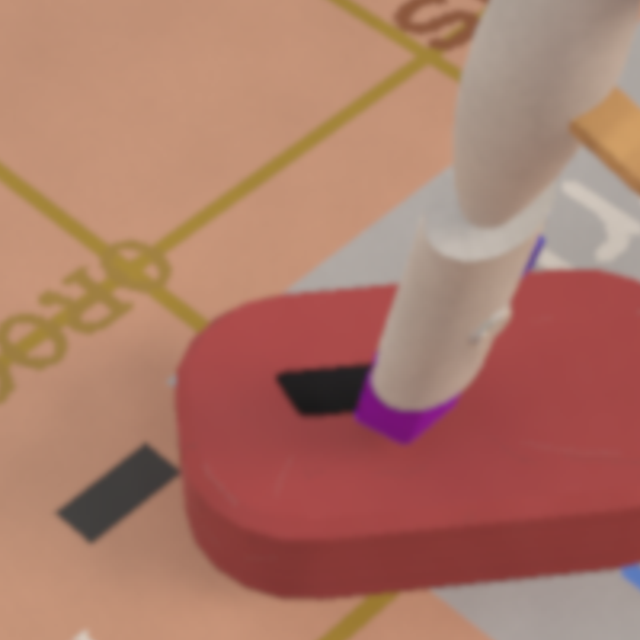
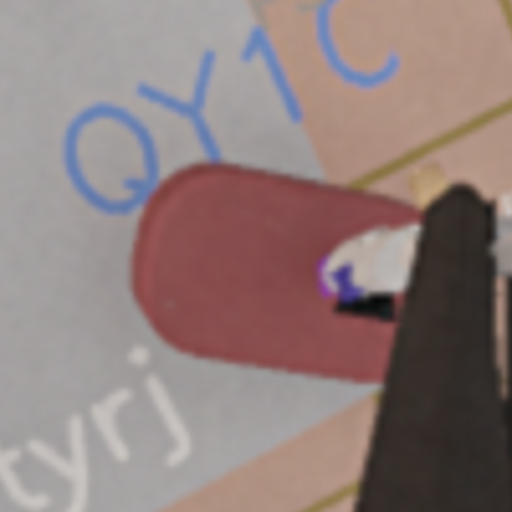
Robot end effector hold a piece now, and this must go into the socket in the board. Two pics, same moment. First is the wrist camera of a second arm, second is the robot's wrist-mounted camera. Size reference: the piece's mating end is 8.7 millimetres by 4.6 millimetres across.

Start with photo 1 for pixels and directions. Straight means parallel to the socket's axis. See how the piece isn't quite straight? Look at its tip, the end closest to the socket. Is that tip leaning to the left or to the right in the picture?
Left
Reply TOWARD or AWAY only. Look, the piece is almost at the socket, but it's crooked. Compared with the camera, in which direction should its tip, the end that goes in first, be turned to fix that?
TOWARD
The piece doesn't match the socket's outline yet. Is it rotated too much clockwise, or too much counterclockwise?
It's rotated too much counterclockwise.
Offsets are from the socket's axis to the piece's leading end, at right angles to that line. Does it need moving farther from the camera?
Yes.
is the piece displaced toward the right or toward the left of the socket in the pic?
toward the right
